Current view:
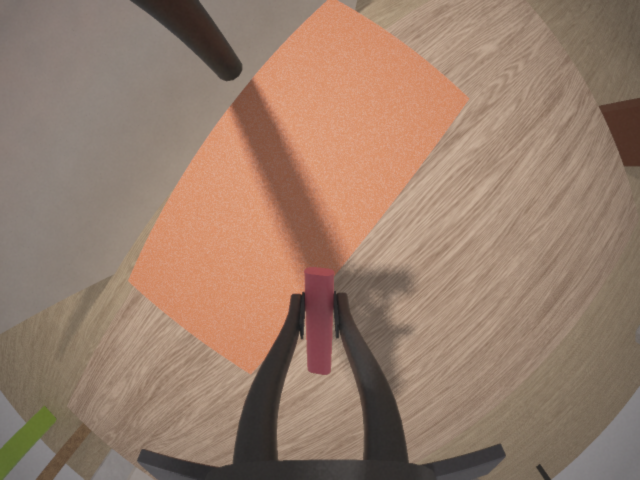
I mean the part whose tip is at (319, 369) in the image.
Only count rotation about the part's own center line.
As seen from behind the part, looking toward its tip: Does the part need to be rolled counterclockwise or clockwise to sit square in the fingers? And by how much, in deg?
14.4° counterclockwise
